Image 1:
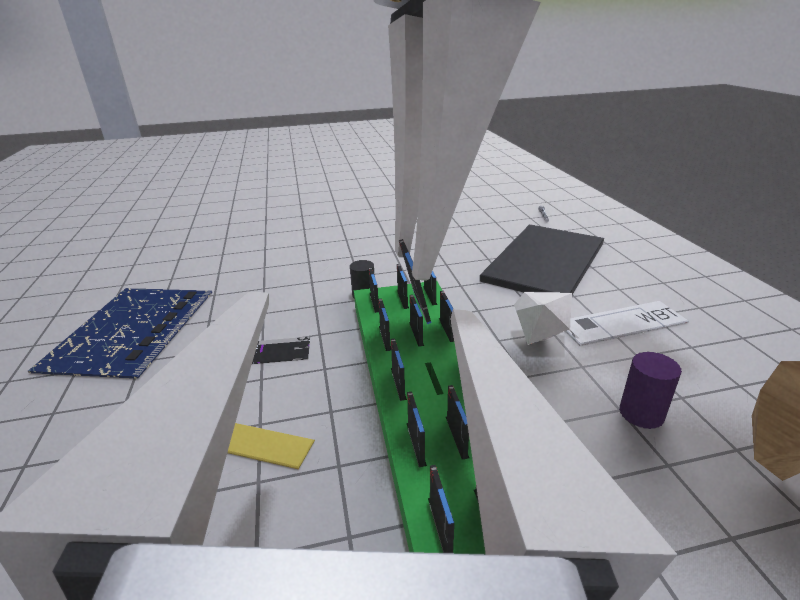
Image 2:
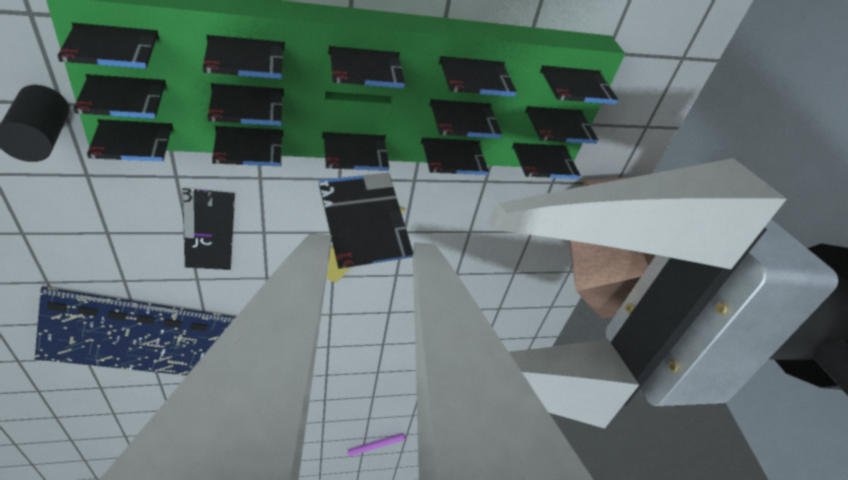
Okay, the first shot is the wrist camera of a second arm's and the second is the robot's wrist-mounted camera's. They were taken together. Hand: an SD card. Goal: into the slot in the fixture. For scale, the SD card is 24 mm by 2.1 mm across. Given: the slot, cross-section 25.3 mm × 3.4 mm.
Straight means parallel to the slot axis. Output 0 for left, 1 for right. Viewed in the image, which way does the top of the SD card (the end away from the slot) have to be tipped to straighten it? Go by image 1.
1
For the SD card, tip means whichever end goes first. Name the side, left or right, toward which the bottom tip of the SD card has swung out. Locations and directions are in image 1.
right
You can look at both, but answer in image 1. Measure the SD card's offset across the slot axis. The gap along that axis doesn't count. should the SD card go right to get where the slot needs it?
yes
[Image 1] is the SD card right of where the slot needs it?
no
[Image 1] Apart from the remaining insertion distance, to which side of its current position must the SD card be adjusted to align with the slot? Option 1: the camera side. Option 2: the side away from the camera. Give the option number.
1
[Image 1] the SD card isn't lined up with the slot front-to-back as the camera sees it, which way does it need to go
forward, toward the camera
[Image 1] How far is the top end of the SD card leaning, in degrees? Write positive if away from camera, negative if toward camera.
-13.1°
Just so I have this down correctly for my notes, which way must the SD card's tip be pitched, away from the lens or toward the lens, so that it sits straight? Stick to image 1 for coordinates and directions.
Toward
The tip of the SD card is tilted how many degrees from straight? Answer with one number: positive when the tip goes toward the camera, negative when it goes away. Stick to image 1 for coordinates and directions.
-13.1°
